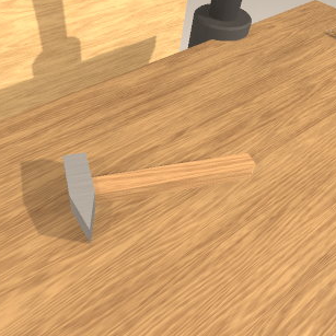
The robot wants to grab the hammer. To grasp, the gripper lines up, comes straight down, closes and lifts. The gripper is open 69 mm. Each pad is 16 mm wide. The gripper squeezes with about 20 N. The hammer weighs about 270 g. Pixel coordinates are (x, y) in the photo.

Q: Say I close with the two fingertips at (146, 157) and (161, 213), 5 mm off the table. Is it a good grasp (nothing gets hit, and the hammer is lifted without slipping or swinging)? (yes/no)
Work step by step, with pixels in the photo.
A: Way in: clear.
The fingers overlap it by 11 mm from their tips.
Width at the pads: 20 mm
Once gripped, the pads press on it head-on.
Weight: about 270 g
Center of mass: (91, 187), 59 mm horizontally from the middle of where it's gripped
The pads can hold that.
Answer: yes
